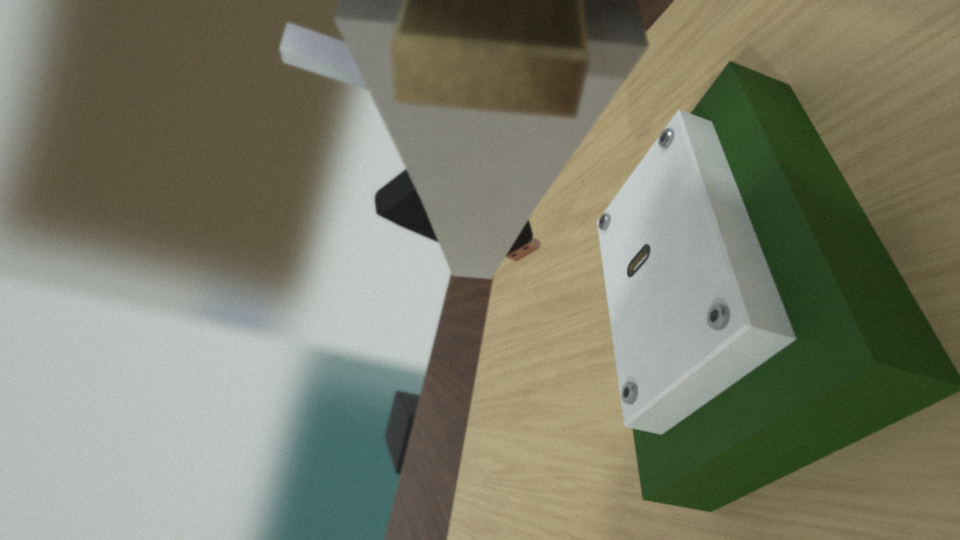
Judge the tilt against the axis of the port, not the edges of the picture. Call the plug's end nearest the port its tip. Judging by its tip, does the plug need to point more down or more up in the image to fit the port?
up
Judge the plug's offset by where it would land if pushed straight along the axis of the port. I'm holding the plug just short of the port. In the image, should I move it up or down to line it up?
up
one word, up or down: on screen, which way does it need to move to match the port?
up
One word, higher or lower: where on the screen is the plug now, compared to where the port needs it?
lower
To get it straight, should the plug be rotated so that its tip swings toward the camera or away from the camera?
Toward the camera
